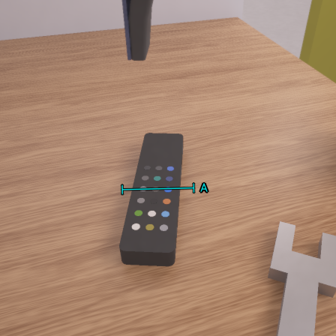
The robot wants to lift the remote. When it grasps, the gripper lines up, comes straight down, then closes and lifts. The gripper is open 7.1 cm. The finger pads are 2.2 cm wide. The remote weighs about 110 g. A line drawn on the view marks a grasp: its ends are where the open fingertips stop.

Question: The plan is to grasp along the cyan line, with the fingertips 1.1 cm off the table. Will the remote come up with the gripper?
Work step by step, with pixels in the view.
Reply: Open fingertips: (122, 189) and (193, 187)
Way in: clear.
The fingers overlap it by 0.8 cm from their tips.
Width at the pads: 4.6 cm
Once gripped, the pads press on it about 5° from head-on.
Weight: about 110 g
Center of mass: (157, 188), 0.3 cm horizontally from the middle of where it's gripped
The pads can hold that.
Answer: Yes
